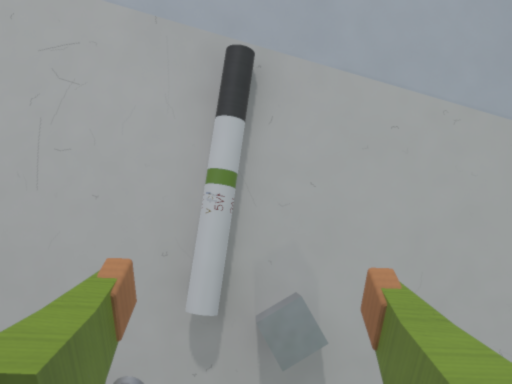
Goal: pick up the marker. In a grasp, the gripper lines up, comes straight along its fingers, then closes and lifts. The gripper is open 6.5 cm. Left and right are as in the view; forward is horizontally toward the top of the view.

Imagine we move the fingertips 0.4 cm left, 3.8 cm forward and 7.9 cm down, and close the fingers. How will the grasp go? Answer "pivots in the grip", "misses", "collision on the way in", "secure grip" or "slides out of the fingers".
misses

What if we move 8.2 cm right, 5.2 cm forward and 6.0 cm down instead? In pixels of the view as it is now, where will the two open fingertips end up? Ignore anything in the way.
(359, 156) and (503, 162)

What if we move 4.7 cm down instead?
(167, 274) and (331, 281)
